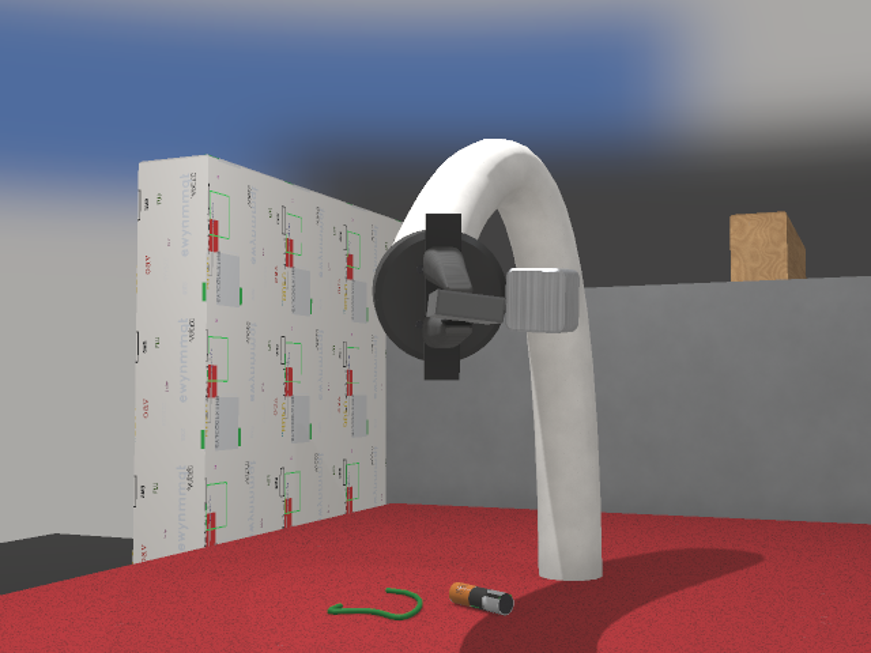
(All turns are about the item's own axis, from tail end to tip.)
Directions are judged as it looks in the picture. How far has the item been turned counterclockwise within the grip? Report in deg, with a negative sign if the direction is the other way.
-7.0
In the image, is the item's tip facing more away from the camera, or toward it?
toward
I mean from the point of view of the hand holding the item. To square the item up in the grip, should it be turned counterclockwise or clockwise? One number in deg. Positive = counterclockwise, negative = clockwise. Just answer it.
-7.0
